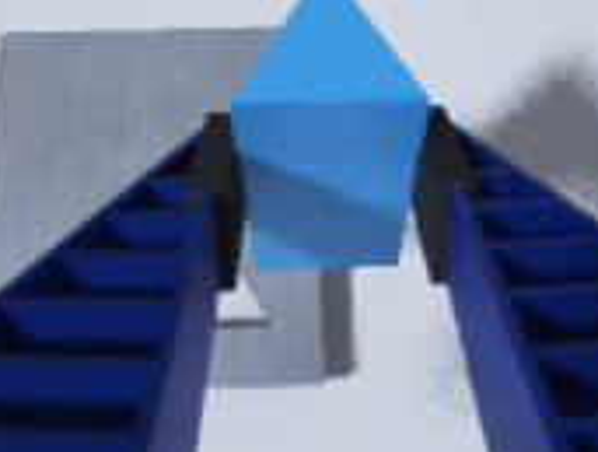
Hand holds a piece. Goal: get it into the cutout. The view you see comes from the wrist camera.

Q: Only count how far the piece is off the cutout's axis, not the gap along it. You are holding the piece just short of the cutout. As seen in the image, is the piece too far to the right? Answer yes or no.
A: Yes
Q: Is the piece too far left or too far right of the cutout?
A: right
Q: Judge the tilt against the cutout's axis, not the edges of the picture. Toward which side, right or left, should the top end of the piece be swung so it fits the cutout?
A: right
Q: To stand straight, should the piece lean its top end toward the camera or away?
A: toward
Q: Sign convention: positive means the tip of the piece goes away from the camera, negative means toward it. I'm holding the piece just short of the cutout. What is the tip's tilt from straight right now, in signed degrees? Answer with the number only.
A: -2
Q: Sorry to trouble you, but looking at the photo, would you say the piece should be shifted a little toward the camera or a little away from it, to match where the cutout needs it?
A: away
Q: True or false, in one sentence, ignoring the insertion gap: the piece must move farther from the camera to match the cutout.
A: True, it must move farther from the camera.
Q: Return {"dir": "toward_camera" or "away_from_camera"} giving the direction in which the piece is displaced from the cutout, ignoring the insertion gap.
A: {"dir": "toward_camera"}
